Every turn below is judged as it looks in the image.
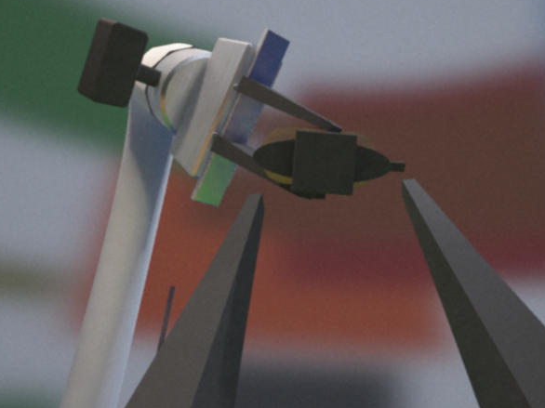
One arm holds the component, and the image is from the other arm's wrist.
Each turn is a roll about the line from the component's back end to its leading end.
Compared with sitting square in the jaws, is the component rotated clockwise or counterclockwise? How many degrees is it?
Counterclockwise, 19 degrees
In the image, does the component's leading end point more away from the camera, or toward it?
Toward
